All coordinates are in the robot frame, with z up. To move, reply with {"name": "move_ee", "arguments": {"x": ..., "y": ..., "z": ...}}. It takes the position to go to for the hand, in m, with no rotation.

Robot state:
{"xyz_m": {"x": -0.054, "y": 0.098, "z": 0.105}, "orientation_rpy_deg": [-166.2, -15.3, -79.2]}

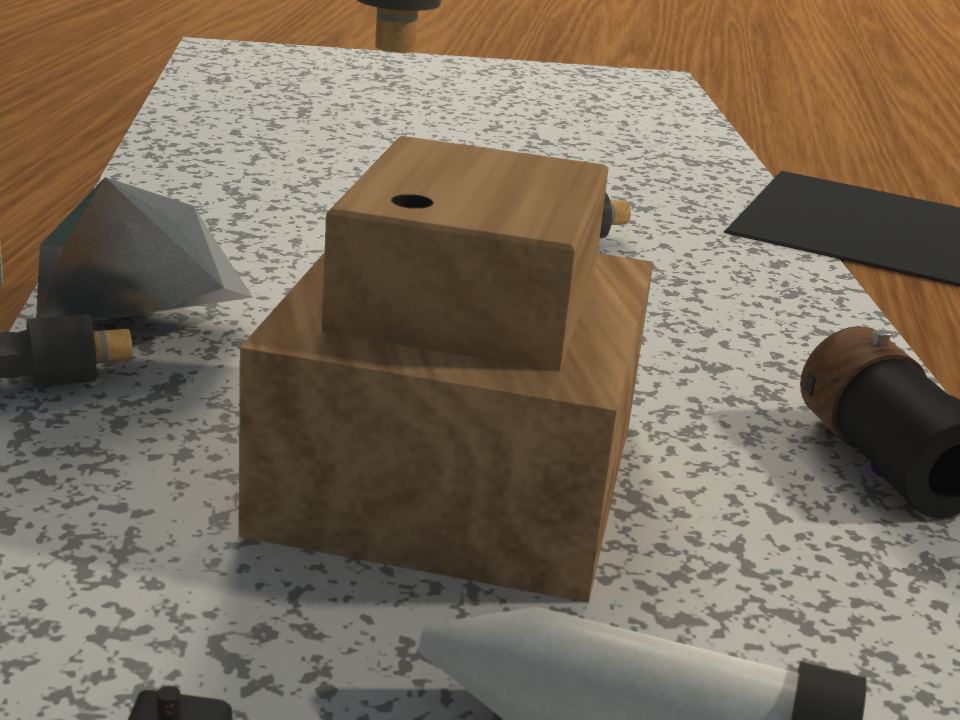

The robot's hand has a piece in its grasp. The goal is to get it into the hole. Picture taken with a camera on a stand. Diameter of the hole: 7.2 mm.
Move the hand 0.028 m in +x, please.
{"name": "move_ee", "arguments": {"x": -0.026, "y": 0.098, "z": 0.105}}

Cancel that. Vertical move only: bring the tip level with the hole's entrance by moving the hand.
{"name": "move_ee", "arguments": {"x": -0.054, "y": 0.098, "z": 0.082}}
